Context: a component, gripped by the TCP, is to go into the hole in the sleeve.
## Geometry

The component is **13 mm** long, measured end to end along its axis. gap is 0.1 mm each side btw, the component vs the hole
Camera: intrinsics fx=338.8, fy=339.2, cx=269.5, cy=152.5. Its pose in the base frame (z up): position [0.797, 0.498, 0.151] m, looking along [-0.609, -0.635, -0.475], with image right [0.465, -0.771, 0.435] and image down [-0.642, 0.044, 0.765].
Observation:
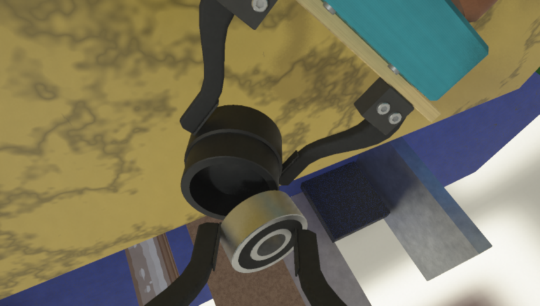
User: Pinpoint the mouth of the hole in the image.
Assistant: (229, 192)
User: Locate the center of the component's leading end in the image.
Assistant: (256, 220)
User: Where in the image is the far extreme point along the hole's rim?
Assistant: (228, 216)
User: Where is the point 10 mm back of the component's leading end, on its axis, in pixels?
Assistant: (267, 238)
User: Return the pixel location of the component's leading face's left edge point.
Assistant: (218, 234)
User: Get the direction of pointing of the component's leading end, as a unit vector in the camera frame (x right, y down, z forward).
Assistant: [-0.48, -0.62, 0.62]
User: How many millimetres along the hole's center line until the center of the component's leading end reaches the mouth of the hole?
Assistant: 9 mm
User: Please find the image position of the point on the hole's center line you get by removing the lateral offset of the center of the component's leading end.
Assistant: (227, 210)
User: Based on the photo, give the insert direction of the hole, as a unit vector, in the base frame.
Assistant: [0.00, -0.51, -0.86]
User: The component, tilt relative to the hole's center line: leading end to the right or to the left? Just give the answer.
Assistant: left
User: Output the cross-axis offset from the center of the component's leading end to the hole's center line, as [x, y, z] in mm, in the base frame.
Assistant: [0.5, 11.5, -6.8]
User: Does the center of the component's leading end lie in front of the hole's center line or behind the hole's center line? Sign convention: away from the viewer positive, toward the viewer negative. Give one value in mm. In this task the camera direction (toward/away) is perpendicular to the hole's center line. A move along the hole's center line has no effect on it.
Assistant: +5
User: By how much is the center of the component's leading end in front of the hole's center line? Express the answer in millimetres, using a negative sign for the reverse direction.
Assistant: -5
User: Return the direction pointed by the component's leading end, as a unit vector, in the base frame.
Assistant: [-0.21, -0.05, -0.98]
